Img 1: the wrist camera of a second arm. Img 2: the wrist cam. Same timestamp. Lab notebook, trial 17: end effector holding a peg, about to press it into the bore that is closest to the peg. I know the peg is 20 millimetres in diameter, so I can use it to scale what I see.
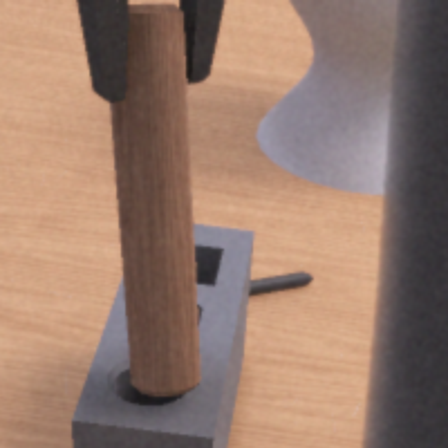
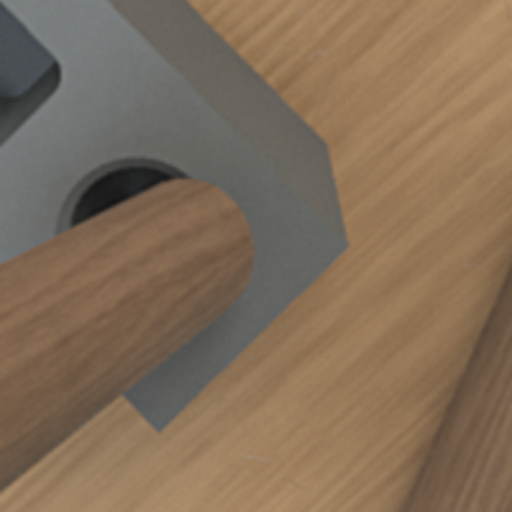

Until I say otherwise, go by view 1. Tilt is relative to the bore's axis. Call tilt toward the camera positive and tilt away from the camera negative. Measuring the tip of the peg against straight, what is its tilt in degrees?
+18°

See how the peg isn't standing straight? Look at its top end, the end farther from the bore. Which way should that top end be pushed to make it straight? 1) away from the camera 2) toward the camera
2

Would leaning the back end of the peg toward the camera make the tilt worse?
No

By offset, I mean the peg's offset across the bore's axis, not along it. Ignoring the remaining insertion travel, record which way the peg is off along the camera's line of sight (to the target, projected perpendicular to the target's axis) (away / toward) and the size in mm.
Toward, 6.8 mm

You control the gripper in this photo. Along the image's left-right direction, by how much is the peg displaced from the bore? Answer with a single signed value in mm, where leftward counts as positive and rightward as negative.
-5.1 mm

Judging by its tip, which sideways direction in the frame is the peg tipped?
Right

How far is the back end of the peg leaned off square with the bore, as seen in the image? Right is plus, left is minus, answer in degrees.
-5°

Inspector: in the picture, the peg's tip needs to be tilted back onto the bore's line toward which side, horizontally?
Left
